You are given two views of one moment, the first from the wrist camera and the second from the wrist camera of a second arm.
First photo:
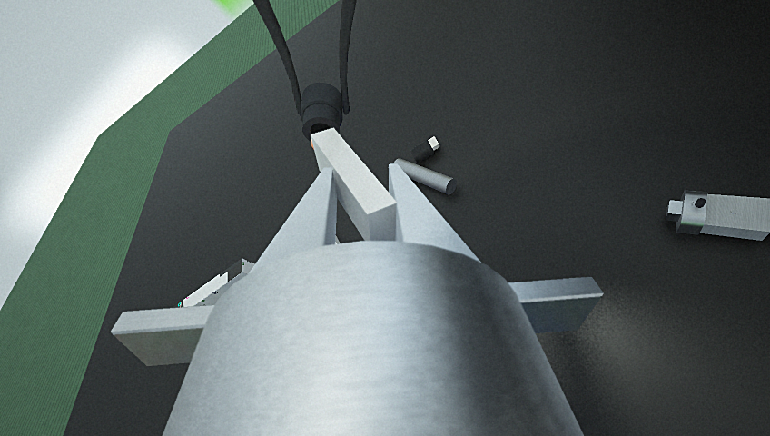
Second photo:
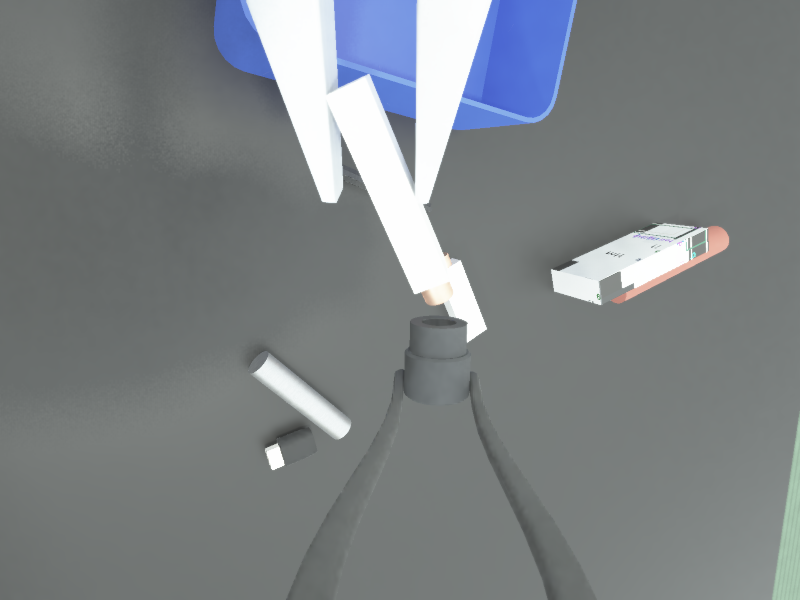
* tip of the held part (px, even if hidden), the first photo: [320, 141]
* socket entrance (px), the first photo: [321, 131]
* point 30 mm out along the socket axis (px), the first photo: [319, 180]
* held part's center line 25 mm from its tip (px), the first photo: [339, 168]
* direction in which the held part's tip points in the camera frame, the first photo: [-0.46, -0.60, 0.65]
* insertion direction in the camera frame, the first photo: [-0.07, -0.86, 0.51]
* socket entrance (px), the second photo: [438, 321]
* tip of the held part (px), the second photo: [440, 297]
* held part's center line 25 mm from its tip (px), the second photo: [409, 225]
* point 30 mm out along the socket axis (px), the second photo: [442, 225]
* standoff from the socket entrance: 8.0 mm
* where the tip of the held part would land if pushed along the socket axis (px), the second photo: [439, 322]
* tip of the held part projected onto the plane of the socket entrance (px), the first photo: [320, 129]
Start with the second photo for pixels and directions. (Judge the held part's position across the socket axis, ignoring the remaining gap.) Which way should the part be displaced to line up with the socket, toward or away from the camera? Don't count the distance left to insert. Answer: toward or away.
away
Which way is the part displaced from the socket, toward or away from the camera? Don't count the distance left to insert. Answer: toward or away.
toward
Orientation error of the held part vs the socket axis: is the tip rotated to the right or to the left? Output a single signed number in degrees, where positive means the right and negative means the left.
23
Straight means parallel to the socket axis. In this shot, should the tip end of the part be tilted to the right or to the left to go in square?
It should be tilted to the left.
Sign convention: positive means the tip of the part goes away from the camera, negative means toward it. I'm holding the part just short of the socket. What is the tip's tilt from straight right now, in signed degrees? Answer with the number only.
17
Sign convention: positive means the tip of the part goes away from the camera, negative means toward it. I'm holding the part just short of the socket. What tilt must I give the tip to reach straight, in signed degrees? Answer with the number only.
-17
